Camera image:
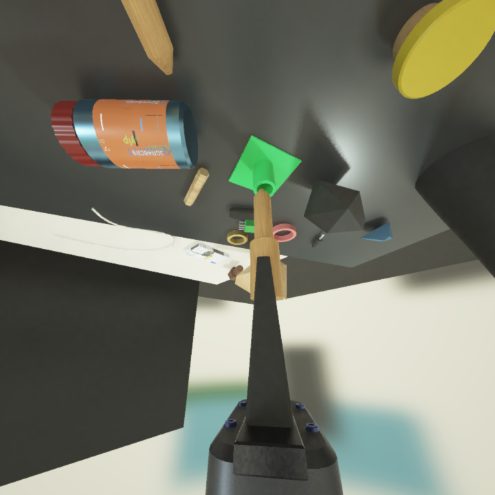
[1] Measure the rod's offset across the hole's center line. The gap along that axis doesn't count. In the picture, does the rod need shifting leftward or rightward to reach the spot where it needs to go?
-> It needs shifting rightward.
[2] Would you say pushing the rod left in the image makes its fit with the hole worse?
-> Yes
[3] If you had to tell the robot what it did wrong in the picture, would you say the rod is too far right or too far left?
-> I'd say it's too far left.
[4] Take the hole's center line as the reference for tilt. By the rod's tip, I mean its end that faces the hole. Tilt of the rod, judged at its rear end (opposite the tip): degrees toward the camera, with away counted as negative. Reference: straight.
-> -2.8°
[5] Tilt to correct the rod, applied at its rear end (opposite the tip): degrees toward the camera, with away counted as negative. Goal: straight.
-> 2.8°
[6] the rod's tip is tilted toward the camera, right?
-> yes
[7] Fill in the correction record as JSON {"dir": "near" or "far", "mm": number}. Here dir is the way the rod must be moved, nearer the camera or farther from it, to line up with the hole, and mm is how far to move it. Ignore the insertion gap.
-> {"dir": "far", "mm": 2.1}
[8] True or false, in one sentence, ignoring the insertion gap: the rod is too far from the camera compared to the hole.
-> False, it is not too far from the camera.
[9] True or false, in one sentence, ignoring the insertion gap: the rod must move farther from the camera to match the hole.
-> True, it must move farther from the camera.
